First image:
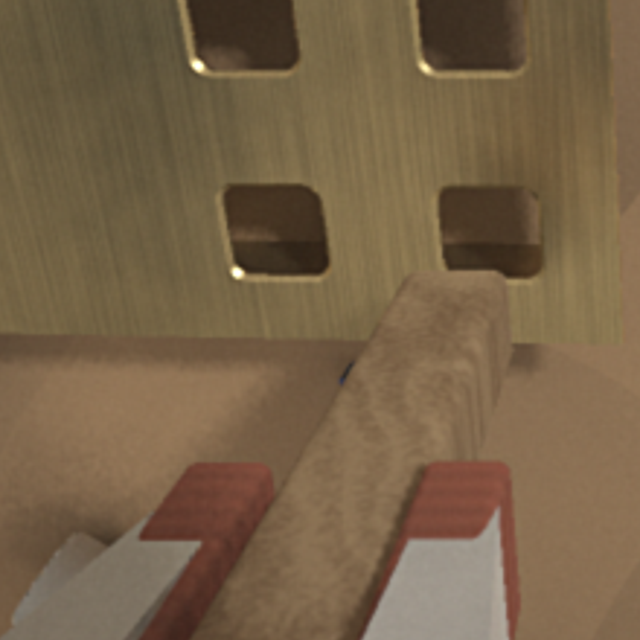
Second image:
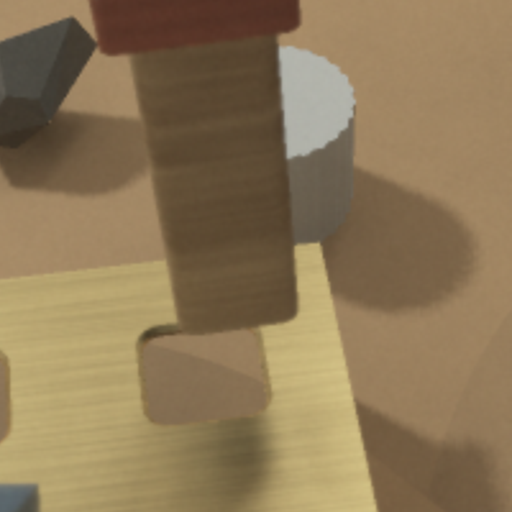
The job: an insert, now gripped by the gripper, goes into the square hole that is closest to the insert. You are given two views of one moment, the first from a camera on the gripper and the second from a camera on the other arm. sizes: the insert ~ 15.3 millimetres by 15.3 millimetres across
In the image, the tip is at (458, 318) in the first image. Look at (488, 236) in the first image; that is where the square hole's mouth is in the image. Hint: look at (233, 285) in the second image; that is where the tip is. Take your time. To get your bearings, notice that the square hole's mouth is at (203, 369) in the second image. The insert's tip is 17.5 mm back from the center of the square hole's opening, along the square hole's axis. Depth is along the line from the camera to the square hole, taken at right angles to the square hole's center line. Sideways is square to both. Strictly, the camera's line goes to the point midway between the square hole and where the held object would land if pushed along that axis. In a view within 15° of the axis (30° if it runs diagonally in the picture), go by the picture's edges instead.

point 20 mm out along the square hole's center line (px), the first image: (456, 296)
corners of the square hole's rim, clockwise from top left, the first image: (433, 189), (535, 190), (541, 281), (443, 280)
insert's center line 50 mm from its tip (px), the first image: (353, 553)
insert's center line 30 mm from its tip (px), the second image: (208, 95)
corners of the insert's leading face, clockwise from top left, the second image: (168, 251), (284, 235), (301, 320), (179, 338)
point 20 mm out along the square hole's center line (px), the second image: (192, 272)
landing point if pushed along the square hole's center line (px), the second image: (239, 369)
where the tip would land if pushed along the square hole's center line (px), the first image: (486, 263)
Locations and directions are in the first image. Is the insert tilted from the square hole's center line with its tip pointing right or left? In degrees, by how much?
left, 1 degree
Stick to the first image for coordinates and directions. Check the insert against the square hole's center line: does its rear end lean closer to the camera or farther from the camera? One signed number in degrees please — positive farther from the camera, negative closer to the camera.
-3
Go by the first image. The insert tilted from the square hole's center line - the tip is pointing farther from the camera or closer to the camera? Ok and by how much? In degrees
farther, 3 degrees
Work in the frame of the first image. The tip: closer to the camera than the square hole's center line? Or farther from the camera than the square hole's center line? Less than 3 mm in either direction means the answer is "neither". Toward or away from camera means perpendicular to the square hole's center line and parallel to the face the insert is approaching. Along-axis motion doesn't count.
farther
